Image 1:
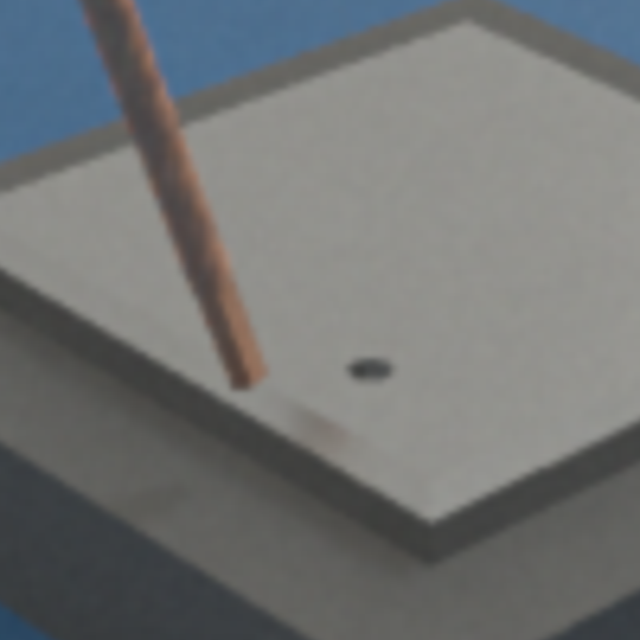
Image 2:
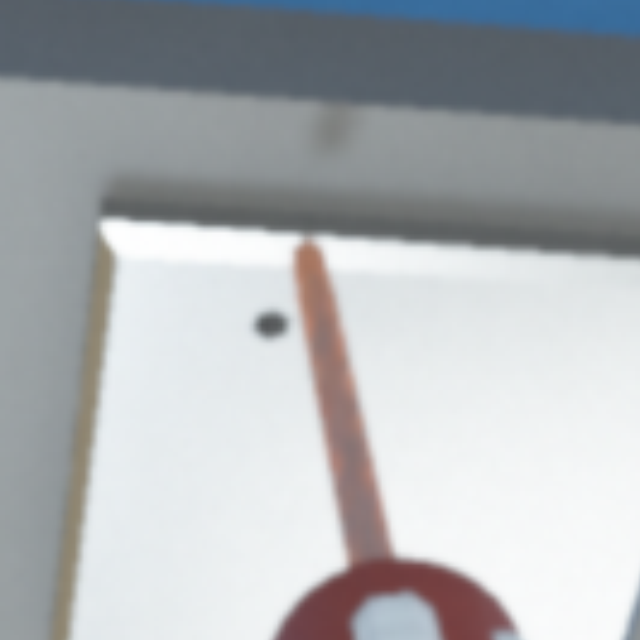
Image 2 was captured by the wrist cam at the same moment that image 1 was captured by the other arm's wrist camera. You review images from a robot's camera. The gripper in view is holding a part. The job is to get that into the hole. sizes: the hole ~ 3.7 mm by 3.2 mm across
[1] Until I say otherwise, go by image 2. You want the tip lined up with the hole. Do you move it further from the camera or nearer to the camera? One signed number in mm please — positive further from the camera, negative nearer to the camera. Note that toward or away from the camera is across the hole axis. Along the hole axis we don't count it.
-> 9.7
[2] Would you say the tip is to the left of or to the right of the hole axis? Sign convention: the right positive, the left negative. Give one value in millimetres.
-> 3.8
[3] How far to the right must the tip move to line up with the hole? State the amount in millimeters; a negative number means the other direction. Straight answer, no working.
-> -3.8
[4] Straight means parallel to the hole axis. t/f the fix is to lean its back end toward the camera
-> false
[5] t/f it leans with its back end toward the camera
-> true
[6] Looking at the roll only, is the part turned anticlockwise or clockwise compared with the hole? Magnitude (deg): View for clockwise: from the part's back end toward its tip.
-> Can't tell exactly from this view: somewhere between 5° clockwise and 35° anticlockwise. I'd look again from closer, or from another side.
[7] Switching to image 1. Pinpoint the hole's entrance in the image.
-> [370, 369]
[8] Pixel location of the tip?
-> [247, 376]
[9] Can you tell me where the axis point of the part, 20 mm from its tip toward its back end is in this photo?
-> [173, 179]
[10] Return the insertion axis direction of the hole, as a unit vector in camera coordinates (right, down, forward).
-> [-0.05, 0.88, 0.48]
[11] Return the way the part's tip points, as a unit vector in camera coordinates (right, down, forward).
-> [0.14, 0.69, 0.71]
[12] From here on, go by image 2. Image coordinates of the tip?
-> [307, 255]
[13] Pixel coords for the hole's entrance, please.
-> [271, 325]
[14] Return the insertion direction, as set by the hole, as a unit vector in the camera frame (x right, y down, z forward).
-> [-0.03, -0.62, 0.78]
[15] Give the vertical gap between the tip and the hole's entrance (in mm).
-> 2.8
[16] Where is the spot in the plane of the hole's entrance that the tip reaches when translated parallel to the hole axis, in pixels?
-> [305, 235]
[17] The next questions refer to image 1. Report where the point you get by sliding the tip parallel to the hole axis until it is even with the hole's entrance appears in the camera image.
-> [248, 409]
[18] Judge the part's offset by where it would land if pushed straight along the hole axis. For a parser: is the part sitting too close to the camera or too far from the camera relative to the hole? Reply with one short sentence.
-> It is too close to the camera.
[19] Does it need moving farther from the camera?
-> Yes.
